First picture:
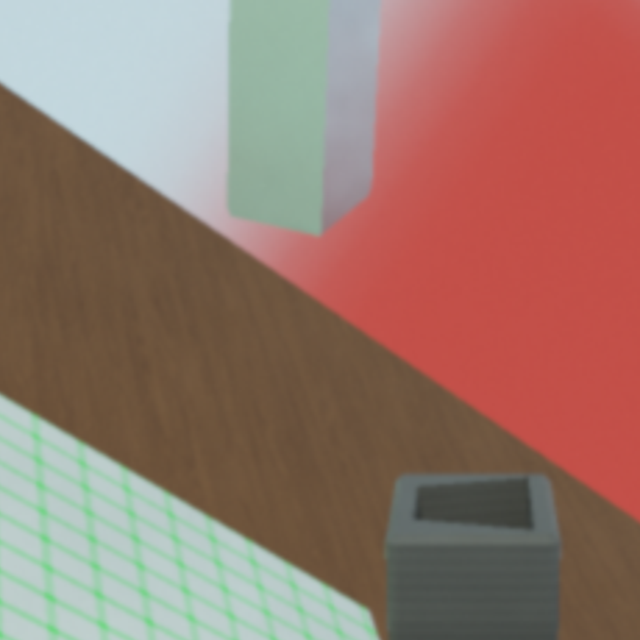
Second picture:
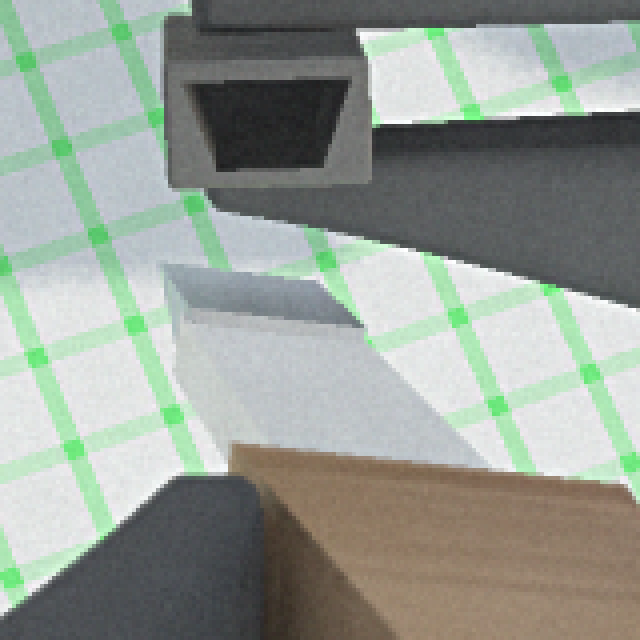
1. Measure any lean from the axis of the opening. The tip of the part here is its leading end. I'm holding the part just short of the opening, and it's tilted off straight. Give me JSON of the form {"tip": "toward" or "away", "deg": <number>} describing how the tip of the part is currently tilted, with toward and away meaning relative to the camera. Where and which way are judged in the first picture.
{"tip": "away", "deg": 7}
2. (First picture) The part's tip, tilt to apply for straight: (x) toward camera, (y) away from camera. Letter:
x
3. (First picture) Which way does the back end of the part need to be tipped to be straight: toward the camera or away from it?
The back end needs to be tipped away from the camera.
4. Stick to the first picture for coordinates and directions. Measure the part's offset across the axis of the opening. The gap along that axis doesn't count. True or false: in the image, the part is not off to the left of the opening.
False
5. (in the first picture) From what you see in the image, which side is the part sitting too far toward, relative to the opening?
The left
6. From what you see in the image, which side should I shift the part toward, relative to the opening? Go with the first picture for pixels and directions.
The right
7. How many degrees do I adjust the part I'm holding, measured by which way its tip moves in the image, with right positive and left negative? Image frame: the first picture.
4°
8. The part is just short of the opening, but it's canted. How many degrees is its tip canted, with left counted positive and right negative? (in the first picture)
+4°
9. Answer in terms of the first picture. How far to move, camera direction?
4 mm toward the camera.
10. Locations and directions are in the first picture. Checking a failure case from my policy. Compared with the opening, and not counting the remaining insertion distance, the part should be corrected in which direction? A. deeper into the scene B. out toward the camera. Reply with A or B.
B
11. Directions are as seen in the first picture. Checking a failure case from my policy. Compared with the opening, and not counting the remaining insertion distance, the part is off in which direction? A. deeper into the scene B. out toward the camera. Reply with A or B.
A
